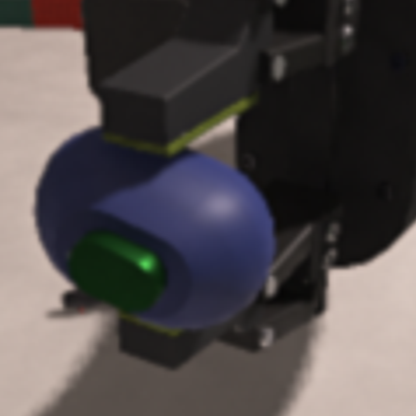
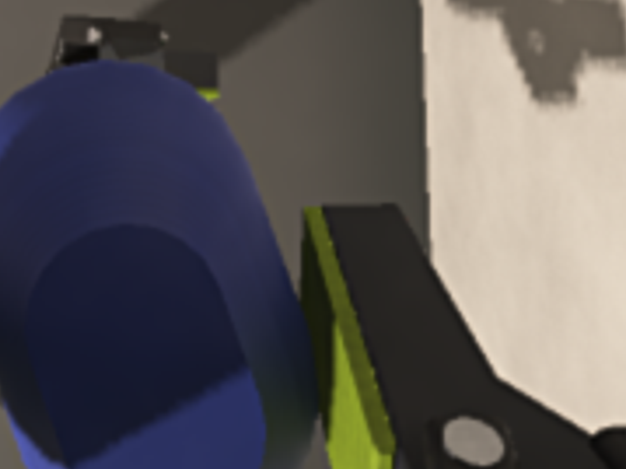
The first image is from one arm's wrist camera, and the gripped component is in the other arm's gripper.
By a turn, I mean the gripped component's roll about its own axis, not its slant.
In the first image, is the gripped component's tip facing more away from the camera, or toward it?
Toward
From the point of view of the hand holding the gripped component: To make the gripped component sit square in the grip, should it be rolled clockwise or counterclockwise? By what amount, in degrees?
20° clockwise
